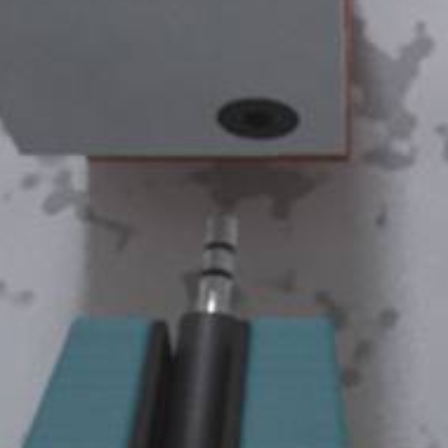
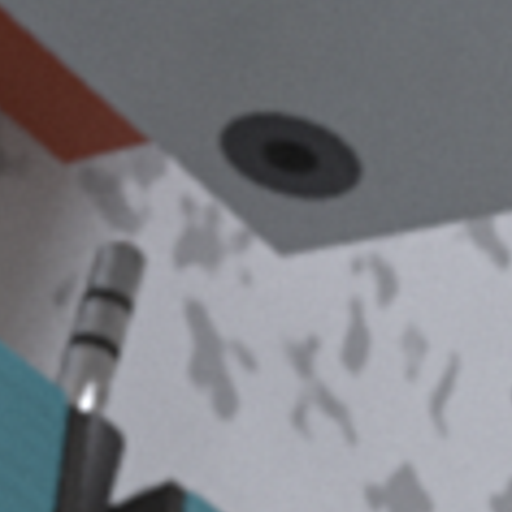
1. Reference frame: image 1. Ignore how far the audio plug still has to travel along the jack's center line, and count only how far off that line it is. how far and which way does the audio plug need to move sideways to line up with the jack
3.3 mm right
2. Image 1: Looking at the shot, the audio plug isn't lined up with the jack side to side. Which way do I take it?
Right
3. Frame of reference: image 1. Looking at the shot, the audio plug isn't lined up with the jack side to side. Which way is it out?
Left
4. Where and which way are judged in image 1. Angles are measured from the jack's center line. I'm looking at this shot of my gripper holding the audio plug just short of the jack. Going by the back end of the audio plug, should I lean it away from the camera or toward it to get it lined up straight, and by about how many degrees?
Away from the camera, 5°
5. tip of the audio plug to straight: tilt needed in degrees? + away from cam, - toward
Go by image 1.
-5°
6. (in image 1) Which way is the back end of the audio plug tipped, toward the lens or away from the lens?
Toward the lens
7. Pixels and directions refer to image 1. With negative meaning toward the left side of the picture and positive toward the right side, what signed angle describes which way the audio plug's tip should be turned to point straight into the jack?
-2°
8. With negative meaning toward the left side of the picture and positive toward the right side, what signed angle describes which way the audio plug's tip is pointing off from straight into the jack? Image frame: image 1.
+2°
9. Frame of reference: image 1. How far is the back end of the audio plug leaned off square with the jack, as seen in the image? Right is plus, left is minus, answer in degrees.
-2°
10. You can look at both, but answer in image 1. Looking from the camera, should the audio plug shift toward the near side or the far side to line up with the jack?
Near side
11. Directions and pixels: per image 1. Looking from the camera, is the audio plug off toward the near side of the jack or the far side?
Far side
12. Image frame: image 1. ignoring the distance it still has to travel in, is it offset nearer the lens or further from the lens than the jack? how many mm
further from the lens, 8.7 mm
